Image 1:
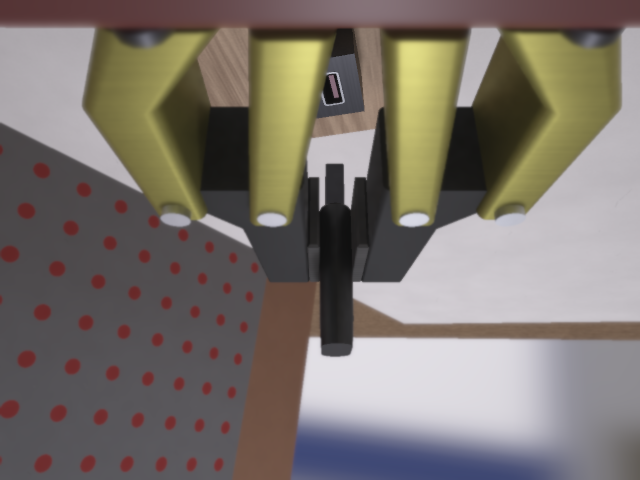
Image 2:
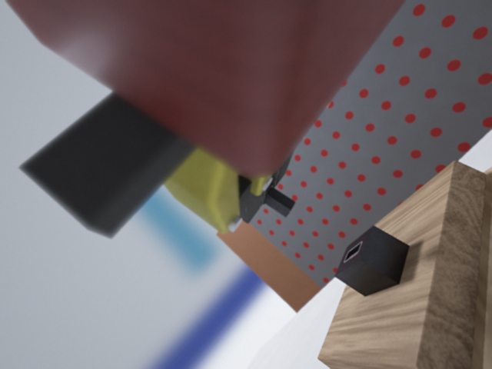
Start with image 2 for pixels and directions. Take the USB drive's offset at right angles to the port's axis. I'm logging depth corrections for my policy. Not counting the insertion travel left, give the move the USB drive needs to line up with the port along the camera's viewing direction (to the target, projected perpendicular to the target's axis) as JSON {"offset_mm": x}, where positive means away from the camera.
{"offset_mm": 3}
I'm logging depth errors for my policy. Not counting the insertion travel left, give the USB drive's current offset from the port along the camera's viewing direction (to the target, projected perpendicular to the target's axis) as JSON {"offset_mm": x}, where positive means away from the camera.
{"offset_mm": -3}
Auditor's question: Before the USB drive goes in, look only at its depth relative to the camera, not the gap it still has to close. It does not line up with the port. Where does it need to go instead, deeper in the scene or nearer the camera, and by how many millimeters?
Deeper in the scene, 3 mm
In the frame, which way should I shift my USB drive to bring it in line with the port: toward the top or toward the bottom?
bottom
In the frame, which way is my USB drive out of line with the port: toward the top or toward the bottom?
top
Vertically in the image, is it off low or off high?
High
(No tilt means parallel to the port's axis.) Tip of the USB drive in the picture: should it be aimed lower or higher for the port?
higher
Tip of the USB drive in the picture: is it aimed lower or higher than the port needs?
lower
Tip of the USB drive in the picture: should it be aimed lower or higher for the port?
higher
